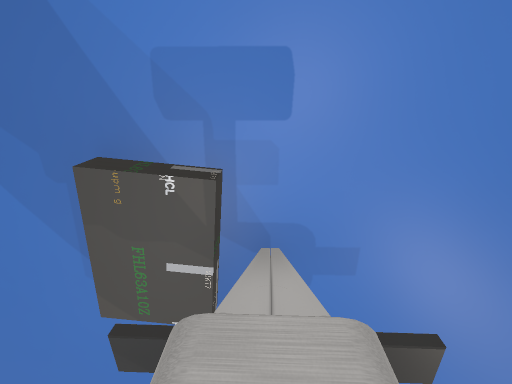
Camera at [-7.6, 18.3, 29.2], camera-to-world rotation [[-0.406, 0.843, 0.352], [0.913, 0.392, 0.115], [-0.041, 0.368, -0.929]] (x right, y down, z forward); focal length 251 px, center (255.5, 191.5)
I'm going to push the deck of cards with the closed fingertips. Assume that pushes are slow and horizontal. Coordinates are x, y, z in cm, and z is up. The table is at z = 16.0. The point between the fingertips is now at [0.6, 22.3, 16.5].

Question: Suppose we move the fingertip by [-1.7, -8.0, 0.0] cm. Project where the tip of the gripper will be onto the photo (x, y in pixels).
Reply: [148, 177]

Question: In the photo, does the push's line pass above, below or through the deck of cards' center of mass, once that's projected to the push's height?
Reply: Above it

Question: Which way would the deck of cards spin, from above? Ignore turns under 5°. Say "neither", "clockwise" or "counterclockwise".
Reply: counterclockwise

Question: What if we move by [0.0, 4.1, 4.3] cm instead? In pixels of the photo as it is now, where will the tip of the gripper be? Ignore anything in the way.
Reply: [351, 344]

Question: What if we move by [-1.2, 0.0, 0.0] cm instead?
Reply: [278, 240]

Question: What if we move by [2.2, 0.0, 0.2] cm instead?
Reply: [254, 284]
